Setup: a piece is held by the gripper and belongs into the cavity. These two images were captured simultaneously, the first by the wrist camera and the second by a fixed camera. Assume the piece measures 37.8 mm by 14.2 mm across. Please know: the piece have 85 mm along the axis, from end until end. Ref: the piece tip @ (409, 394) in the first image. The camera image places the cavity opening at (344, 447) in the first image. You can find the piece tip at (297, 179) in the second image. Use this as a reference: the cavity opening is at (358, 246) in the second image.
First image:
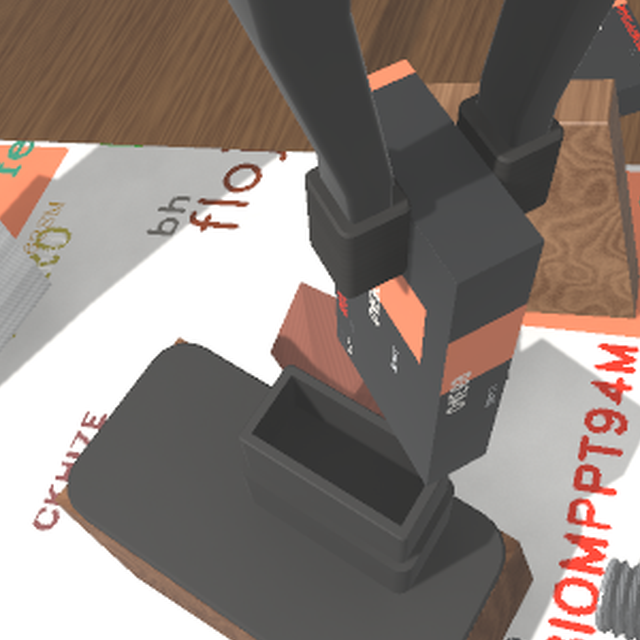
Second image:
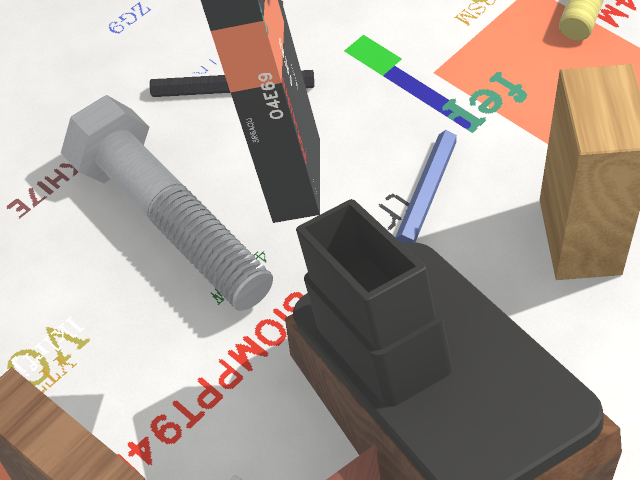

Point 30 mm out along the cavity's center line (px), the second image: (340, 171)

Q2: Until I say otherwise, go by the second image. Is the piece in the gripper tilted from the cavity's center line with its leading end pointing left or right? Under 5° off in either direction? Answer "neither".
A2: neither
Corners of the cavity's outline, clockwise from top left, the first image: (291, 375), (439, 462), (401, 526), (251, 433)

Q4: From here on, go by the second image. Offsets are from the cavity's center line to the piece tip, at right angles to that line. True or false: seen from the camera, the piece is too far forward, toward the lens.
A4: False
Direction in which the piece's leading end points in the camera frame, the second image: [0.21, 0.74, 0.64]
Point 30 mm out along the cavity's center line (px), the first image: (340, 399)
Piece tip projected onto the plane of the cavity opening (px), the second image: (314, 243)
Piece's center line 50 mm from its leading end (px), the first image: (419, 280)
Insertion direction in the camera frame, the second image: [0.20, 0.75, 0.63]

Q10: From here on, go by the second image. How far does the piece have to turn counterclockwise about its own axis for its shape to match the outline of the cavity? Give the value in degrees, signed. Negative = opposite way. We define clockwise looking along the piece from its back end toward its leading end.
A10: +29.4

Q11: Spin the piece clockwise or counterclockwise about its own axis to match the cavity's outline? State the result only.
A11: Counterclockwise
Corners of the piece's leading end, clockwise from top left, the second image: (276, 146), (319, 139), (319, 215), (272, 223)
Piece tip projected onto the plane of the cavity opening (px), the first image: (406, 436)

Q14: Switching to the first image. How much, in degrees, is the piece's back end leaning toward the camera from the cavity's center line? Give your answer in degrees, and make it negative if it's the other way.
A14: -1.1
